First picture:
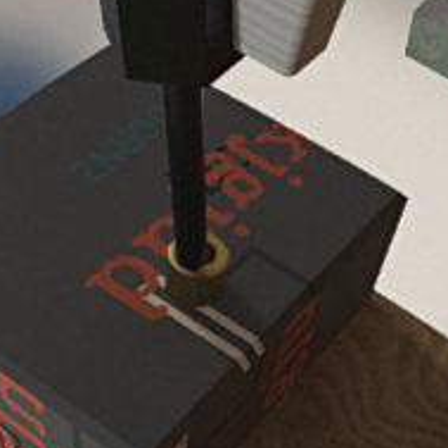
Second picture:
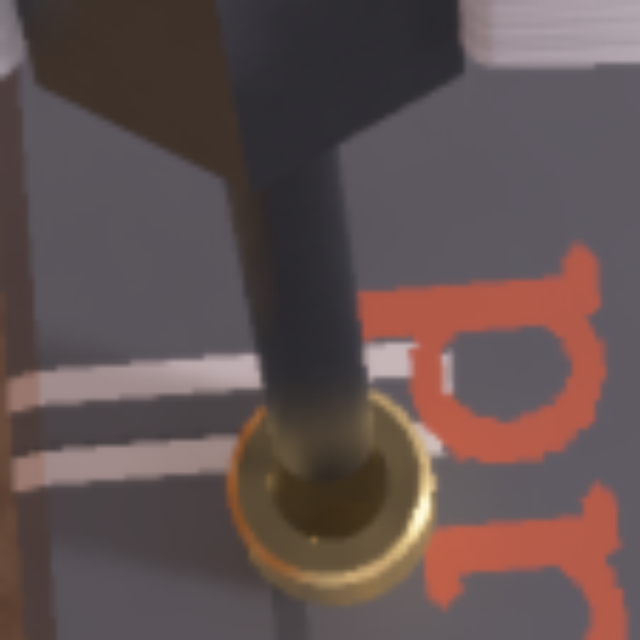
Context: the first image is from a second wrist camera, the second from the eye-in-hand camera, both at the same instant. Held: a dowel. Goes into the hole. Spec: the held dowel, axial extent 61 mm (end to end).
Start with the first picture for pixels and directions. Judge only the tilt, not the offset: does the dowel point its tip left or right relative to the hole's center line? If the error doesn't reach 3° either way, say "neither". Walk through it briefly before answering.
Tip at (191, 257)
30 mm back along its center line: (184, 108)
If it were straight, that would be at (218, 79)
The difference has a component of 28.8 px left
At about 9.13 px/mm, that's 28.8 / 9.13 = 3.2 mm
Its rear end leans asin(3.2 / 30) = 6° that way, so its tip points right
=> Right
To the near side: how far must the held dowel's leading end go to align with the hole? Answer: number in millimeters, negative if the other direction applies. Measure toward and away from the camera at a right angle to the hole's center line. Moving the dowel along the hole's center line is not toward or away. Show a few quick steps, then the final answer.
Tip at (191, 257), hole at (199, 252)
Gap along the axis ≈ 0.6 mm
Pushed straight in, it lands at (191, 260)
Its miss has a component of 9.0 px to the near side
Scale that way ≈ 5.39 px/mm
Offset = 9.0 / 5.39 = 1.7 mm
=> -1.7
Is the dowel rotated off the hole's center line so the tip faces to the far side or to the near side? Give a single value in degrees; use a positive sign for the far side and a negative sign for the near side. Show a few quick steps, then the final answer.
Tip at (191, 257)
30 mm back along its center line: (184, 108)
If it were straight, that would be at (218, 79)
The difference has a component of 28.6 px to the near side
At about 5.45 px/mm, that's 28.6 / 5.45 = 5.2 mm
Its rear end leans asin(5.2 / 30) = 10° that way, so its tip points to the far side
=> 10
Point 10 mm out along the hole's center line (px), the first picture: (207, 200)
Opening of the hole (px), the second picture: (329, 481)
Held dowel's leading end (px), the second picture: (323, 433)
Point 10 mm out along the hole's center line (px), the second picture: (318, 441)
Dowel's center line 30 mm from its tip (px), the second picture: (273, 116)
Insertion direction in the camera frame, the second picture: [0.00, 0.11, 0.99]
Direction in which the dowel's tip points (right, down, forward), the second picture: [0.02, 0.31, 0.95]
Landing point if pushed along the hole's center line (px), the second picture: (324, 436)
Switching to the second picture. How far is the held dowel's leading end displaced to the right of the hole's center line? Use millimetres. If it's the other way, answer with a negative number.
-0.2
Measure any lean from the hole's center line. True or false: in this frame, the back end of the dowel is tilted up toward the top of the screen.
True
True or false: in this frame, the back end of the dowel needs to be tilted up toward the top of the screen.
False
